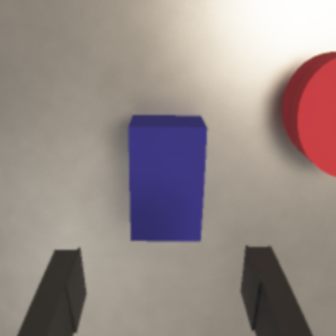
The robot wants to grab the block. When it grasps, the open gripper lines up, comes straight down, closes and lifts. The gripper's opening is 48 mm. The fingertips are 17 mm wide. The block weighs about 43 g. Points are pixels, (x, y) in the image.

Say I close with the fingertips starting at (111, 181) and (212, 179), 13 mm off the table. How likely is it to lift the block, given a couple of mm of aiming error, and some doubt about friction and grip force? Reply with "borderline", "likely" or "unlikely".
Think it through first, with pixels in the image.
Way in: clear.
The fingers overlap it by 13 mm from their tips.
Width at the pads: 32 mm
Once gripped, the pads press on it head-on.
Weight: about 43 g
Center of mass: (166, 177), 1 mm horizontally from the middle of where it's gripped
The pads can hold that.
Answer: likely
